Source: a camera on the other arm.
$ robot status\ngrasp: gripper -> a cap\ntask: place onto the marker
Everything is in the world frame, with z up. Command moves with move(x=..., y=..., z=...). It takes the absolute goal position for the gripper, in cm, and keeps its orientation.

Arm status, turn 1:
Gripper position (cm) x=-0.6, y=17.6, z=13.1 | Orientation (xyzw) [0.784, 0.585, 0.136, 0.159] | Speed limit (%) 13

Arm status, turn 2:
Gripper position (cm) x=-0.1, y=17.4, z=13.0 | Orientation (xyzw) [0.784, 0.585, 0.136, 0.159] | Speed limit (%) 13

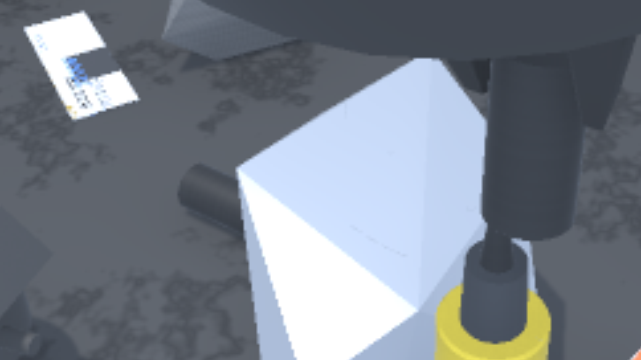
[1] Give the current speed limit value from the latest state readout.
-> 13%

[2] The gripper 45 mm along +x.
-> move(x=4.4, y=17.4, z=13.0)

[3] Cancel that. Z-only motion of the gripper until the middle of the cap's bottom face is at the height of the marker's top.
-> move(x=-0.1, y=17.4, z=12.9)
